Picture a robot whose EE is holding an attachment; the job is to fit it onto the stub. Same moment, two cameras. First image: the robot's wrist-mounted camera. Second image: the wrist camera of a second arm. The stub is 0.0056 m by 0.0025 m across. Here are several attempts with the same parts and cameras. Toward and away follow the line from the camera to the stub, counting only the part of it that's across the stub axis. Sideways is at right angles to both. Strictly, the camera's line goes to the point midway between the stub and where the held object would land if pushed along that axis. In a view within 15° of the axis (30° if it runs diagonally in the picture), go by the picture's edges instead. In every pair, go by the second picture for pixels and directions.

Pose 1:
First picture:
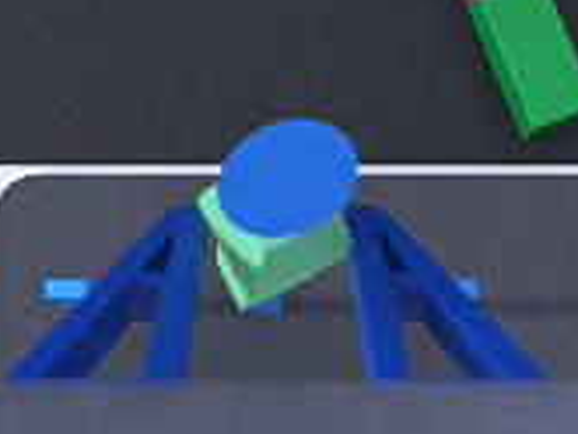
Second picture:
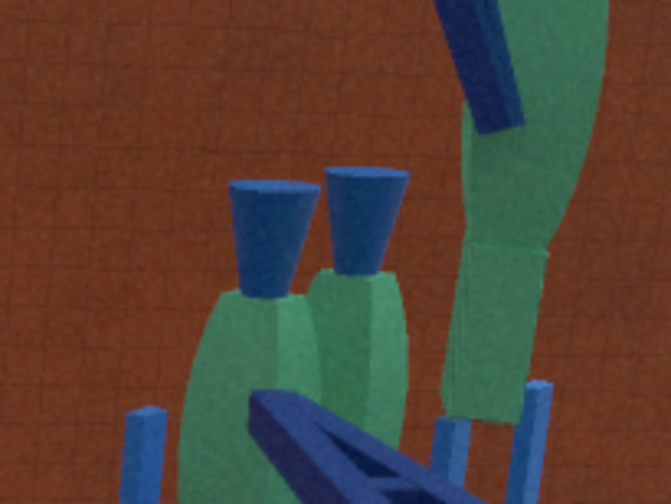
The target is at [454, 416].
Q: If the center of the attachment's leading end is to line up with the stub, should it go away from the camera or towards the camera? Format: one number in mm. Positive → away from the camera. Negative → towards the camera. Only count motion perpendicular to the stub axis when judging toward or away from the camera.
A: 1.5
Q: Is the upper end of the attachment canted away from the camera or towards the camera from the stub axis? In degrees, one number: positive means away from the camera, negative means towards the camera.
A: -2.9
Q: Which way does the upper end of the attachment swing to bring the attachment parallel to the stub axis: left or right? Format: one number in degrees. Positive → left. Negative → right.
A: 1.7
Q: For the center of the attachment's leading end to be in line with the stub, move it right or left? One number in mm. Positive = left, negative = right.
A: 2.7
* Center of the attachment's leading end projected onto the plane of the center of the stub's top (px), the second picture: [476, 421]

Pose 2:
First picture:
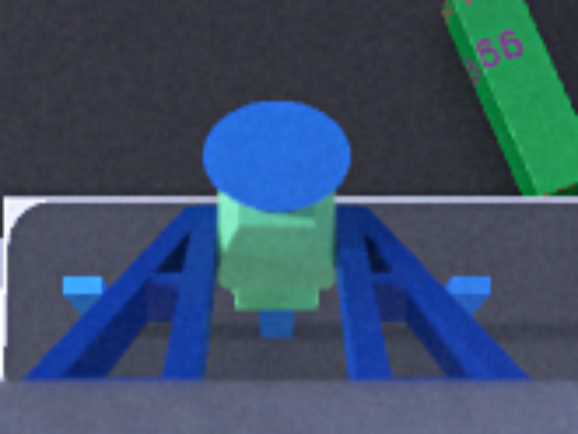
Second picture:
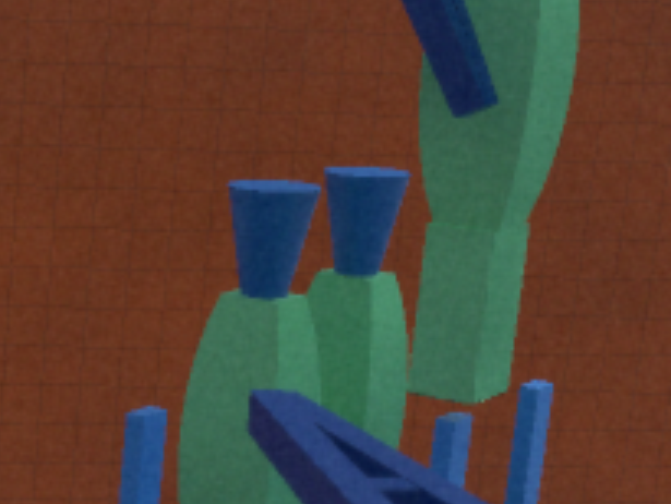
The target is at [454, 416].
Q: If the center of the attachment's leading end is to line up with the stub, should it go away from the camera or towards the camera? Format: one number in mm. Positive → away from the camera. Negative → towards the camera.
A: 0.0
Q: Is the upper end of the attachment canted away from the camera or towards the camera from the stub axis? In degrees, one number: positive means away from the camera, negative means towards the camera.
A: 0.0
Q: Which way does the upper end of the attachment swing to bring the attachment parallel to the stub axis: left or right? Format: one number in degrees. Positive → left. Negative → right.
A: 0.0
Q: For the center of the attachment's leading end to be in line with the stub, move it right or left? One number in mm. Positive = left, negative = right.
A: 0.0
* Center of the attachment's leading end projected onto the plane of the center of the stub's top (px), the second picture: [454, 416]

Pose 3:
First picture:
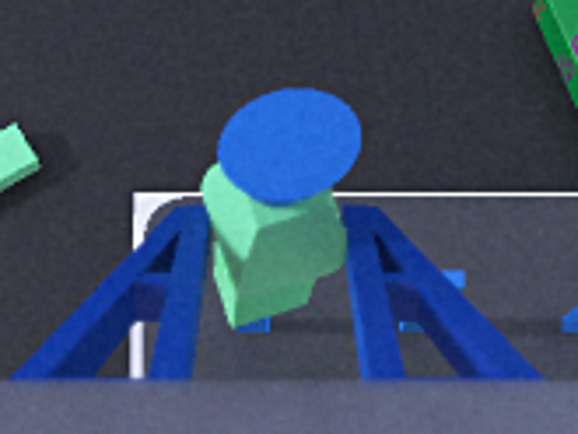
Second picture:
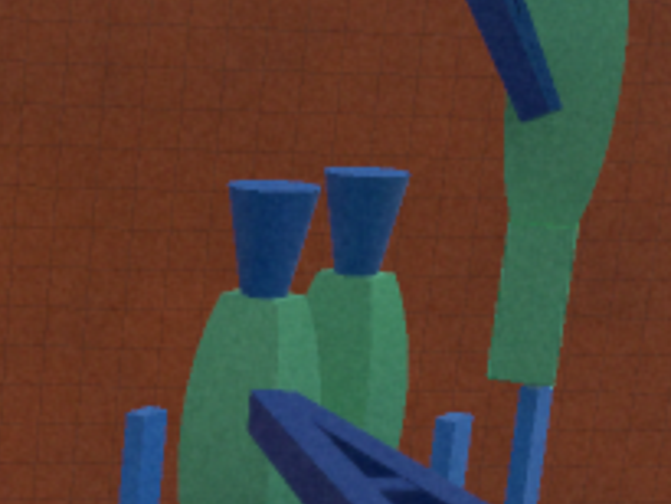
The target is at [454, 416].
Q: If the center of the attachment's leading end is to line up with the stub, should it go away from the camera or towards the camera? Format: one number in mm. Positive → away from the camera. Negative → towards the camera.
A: -25.5
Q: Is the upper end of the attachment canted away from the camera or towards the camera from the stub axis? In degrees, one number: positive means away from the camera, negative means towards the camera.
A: -3.2
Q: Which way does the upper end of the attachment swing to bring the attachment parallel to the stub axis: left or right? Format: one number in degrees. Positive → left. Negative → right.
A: 0.6
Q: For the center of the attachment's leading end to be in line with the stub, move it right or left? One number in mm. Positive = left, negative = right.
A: 7.5
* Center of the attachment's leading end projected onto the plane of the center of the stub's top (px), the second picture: [520, 384]
